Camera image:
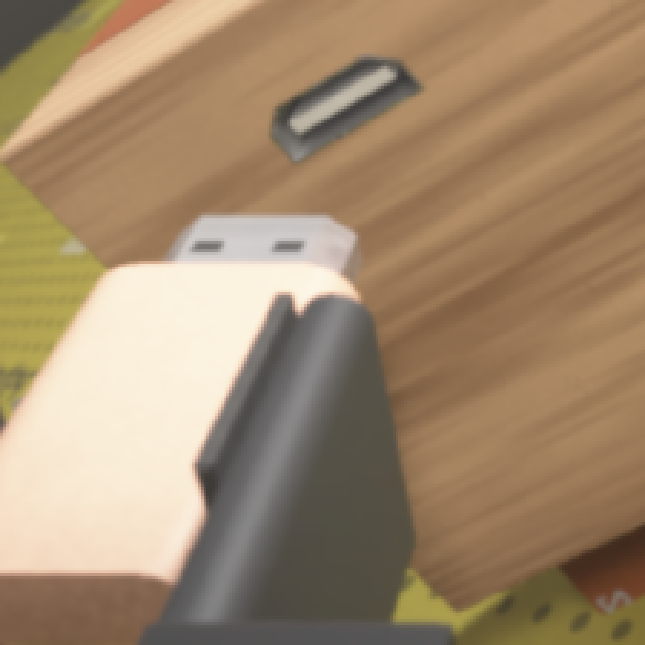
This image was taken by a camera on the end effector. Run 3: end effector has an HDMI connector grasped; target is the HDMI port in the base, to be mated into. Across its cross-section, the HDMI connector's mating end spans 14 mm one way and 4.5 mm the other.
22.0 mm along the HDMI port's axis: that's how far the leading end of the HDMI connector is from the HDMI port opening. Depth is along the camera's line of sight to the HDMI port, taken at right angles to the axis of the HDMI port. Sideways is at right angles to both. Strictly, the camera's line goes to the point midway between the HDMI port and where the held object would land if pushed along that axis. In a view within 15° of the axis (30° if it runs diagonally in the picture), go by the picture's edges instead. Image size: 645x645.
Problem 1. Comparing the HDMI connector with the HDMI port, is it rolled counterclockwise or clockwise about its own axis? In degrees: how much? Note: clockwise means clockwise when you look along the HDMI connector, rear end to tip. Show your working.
Across its tip, its midline runs from (181, 238) to (359, 238)
Matched to the HDMI port, that would run from (203, 275) to (339, 200)
So it's rolled about 31° clockwise
So: 31° clockwise

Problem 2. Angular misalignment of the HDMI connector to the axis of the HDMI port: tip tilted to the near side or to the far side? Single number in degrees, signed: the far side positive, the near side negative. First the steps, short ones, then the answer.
If it were straight, the HDMI connector would be seen about 37° from end-on
It's seen about 40° from end-on
Its rear end leans 40 - 37 = 3° to the far side, so its tip points to the near side
So: -3

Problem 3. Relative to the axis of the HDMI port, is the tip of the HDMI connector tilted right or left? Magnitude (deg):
0°
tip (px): (270, 238)
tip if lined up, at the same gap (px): (270, 238)
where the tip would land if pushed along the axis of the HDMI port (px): (339, 104)
